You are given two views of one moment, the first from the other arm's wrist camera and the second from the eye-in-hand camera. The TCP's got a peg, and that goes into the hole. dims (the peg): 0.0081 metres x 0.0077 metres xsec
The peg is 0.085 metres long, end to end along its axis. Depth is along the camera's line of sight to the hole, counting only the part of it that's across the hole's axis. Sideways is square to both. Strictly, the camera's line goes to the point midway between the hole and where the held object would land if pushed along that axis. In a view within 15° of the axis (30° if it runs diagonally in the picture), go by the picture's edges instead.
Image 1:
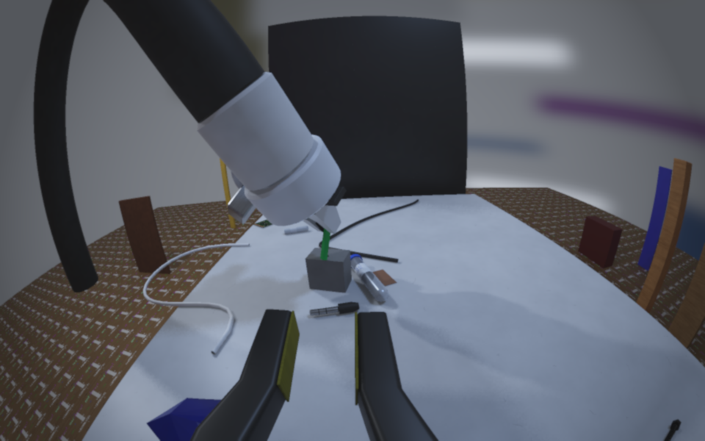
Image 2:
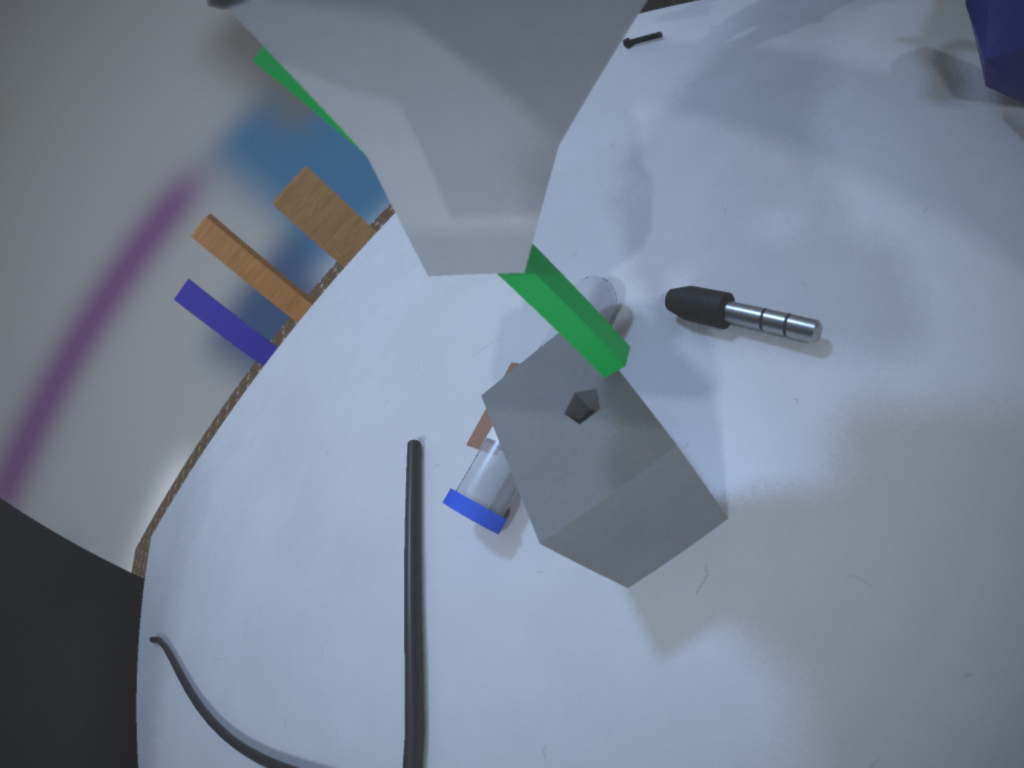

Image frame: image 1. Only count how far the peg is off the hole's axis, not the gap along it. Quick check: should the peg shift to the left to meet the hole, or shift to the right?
It should shift to the right.
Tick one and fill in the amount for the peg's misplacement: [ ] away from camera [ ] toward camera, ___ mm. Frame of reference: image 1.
Toward camera, 11 mm
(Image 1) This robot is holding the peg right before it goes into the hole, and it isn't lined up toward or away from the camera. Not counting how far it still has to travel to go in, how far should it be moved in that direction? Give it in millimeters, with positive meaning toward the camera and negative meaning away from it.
-11 mm
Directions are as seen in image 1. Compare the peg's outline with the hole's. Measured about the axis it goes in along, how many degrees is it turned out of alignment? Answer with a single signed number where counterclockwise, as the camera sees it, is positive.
-22 degrees
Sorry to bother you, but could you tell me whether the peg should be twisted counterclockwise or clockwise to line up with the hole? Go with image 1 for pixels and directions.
Counterclockwise
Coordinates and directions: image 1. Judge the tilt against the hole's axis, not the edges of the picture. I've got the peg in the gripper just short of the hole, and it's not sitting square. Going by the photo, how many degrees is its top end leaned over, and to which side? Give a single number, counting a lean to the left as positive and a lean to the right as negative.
-12°
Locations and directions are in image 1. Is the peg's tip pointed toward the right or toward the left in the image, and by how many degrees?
Toward the left, 12°
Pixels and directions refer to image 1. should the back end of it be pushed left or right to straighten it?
left
